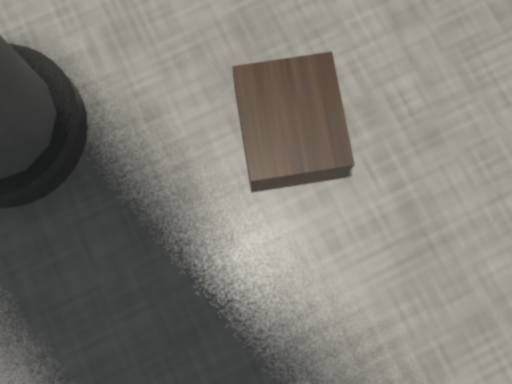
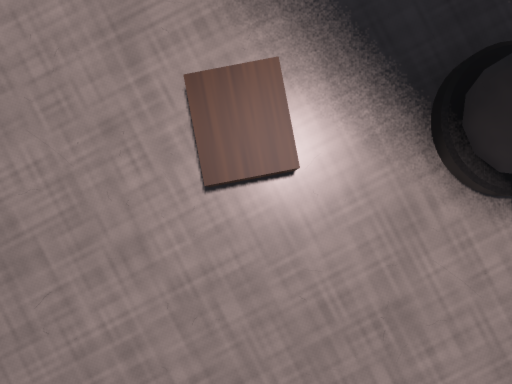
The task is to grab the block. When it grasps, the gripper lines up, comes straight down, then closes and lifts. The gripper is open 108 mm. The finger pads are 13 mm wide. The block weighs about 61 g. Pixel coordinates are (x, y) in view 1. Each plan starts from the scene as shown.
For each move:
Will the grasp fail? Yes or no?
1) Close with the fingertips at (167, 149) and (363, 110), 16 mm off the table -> No
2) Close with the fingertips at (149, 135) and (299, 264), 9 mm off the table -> Yes
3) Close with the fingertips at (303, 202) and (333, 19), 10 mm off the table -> No
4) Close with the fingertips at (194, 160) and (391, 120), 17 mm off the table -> No
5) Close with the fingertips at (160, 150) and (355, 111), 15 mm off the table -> No
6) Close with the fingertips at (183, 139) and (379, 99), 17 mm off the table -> No
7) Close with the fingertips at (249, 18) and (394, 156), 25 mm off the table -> Yes
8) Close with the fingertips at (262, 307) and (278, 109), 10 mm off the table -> Yes
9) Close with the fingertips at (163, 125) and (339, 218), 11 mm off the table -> Yes
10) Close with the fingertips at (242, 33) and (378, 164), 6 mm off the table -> Yes
